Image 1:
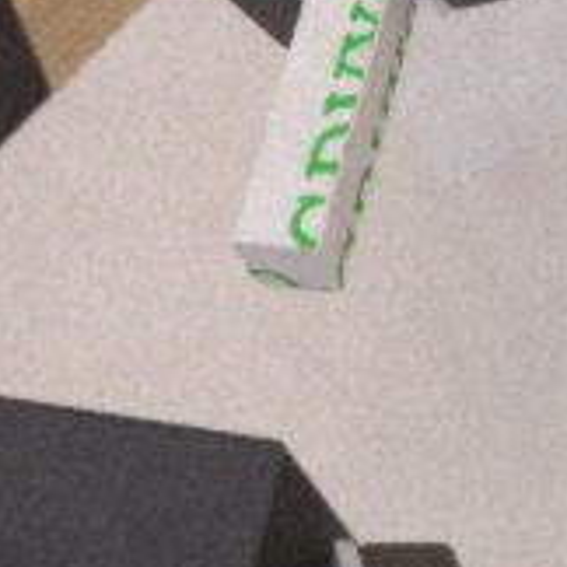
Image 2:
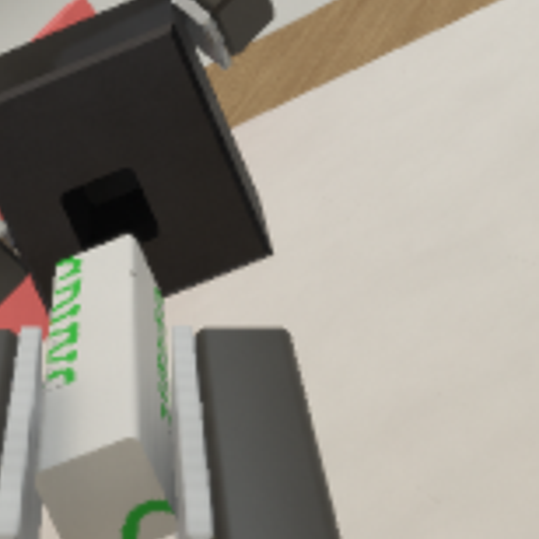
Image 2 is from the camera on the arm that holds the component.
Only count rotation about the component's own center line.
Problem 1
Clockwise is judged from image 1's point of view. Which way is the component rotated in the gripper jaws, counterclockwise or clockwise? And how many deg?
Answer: Clockwise, 22 degrees
